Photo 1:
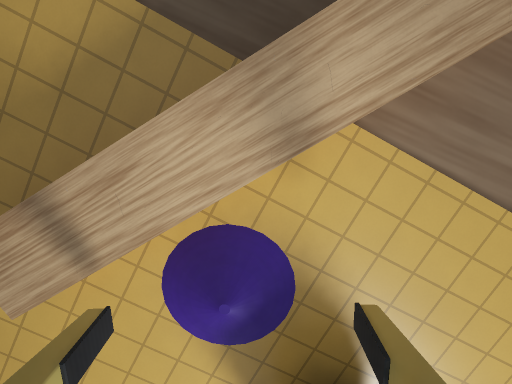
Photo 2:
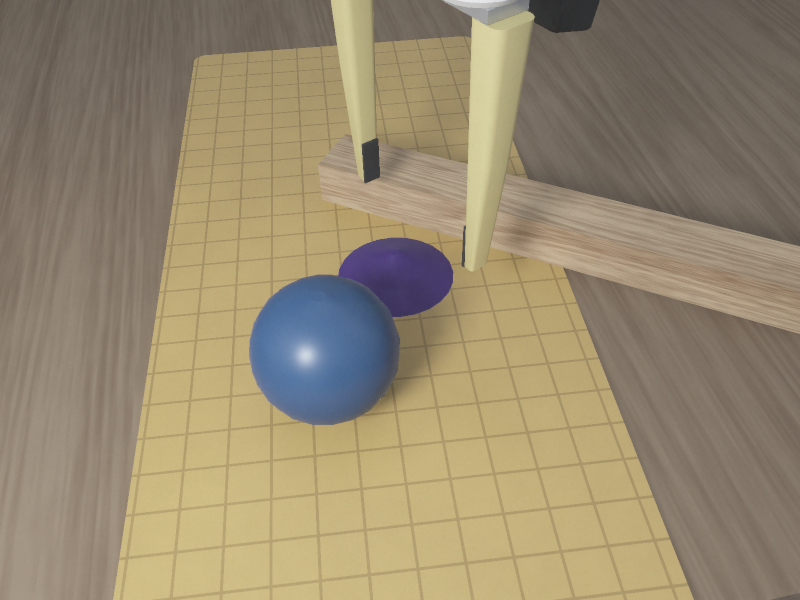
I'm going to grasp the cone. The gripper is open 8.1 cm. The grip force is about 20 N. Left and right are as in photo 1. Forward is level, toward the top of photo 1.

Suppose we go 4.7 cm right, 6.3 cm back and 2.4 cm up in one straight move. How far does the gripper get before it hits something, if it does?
All the way
